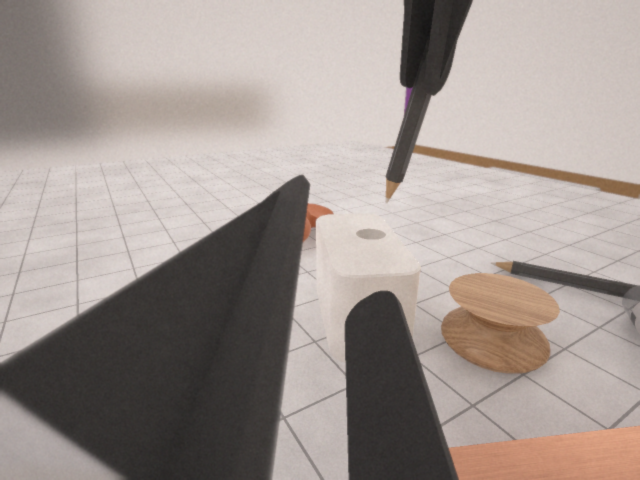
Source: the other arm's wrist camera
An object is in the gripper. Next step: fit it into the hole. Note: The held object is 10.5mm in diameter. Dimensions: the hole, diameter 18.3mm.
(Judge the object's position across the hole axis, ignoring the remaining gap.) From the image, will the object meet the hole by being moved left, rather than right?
Yes
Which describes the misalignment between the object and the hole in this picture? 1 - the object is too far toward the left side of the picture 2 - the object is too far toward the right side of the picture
2
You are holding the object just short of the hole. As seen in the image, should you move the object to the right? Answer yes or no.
No
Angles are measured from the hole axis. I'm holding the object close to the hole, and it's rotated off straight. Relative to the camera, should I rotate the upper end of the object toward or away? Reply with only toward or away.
away
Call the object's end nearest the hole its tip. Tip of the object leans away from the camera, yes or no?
Yes
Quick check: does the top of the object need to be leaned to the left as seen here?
Yes.
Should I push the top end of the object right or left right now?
Left
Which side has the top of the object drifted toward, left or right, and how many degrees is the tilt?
Right, 12°
